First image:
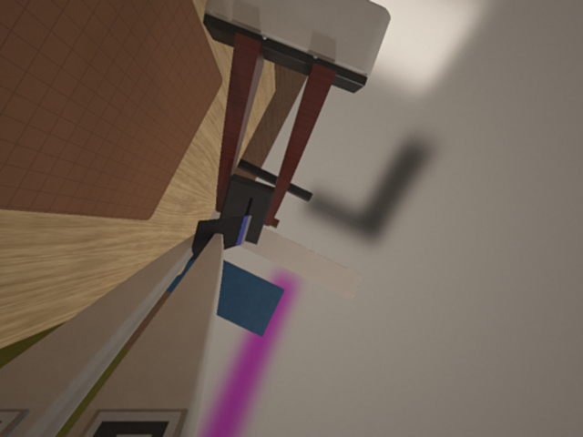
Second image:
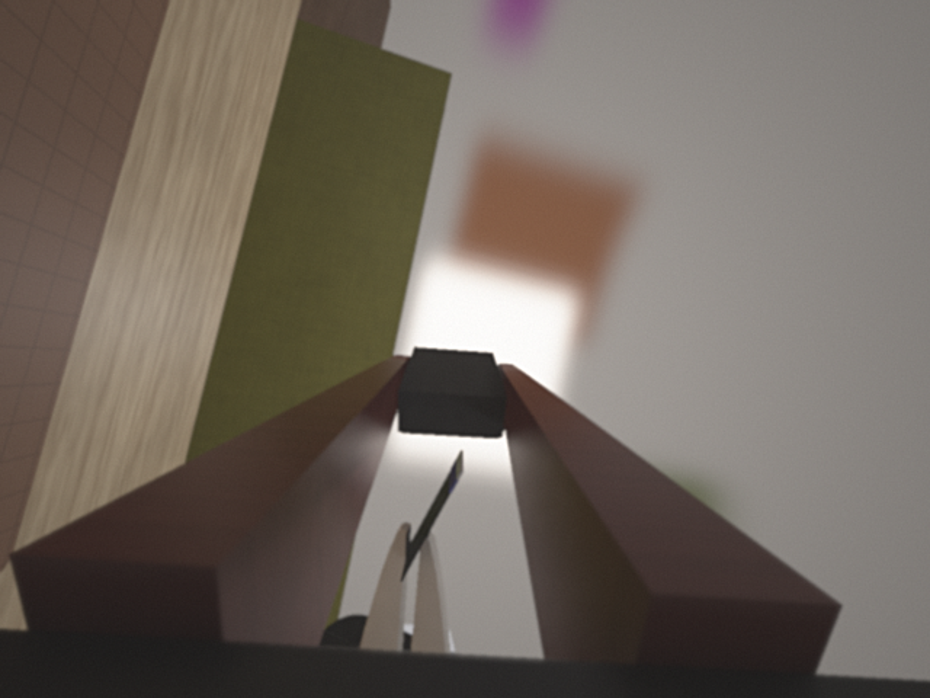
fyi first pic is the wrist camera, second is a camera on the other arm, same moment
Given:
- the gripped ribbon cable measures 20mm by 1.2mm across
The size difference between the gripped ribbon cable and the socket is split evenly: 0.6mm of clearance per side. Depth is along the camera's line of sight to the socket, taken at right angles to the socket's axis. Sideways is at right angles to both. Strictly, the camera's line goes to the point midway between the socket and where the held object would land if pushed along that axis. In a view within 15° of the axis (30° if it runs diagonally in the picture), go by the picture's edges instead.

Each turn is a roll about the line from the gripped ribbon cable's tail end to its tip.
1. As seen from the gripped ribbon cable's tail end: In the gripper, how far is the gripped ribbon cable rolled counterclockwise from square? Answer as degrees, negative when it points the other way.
-18
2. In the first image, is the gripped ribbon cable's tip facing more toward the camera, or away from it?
Away
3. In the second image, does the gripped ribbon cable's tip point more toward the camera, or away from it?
Toward
